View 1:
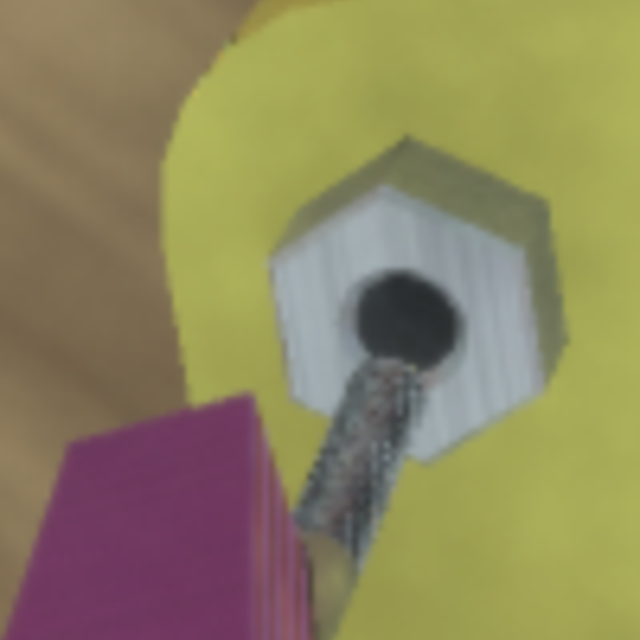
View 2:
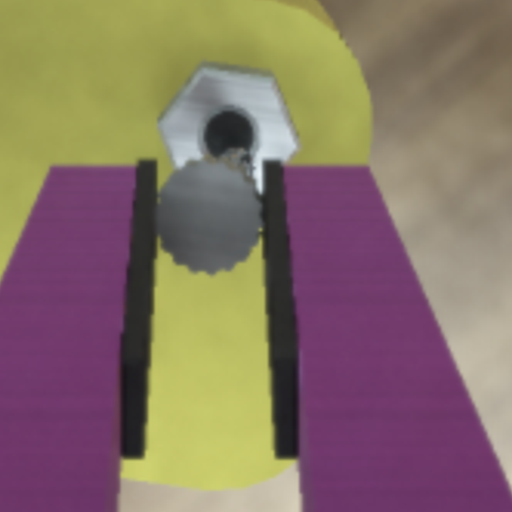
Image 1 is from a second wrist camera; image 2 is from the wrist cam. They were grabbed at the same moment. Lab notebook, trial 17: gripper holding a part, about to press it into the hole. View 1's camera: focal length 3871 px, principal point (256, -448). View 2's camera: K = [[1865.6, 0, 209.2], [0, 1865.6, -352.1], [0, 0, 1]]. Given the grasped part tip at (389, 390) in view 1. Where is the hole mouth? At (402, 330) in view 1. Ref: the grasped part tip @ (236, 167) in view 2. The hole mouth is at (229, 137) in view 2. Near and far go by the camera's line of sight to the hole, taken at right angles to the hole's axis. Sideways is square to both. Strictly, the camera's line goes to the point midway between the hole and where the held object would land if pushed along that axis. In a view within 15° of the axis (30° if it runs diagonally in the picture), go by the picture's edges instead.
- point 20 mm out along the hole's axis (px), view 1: (269, 592)
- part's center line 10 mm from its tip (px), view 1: (323, 549)
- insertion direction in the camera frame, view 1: [0.26, -0.24, 0.94]
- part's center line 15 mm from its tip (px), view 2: (217, 200)
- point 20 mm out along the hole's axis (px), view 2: (232, 186)
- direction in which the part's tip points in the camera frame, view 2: [0.10, 0.12, 0.99]
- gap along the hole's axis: 6 mm
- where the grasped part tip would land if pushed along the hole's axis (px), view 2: (235, 152)
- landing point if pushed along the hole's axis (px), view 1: (427, 314)
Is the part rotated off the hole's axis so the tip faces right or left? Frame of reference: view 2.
right
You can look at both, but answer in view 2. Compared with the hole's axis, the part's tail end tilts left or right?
left
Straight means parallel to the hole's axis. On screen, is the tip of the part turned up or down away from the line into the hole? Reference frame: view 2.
down
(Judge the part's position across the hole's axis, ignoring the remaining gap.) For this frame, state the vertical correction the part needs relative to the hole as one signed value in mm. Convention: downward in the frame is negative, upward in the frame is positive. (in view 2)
+1 mm
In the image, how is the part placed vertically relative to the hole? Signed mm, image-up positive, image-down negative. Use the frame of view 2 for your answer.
-1 mm
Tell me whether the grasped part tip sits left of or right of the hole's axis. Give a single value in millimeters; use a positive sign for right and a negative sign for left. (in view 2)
0
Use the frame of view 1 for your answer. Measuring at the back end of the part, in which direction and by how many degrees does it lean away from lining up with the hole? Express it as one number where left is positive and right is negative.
-3°
